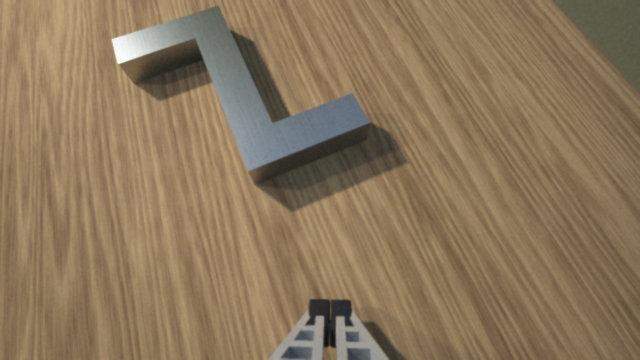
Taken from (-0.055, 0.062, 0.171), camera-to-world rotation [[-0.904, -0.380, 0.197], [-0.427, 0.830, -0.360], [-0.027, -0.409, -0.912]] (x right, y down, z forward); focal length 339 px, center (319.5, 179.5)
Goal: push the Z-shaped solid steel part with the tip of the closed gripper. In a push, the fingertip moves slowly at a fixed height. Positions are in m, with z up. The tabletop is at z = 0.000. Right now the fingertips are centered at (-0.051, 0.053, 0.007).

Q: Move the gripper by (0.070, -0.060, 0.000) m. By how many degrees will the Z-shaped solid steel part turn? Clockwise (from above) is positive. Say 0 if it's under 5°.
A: 0
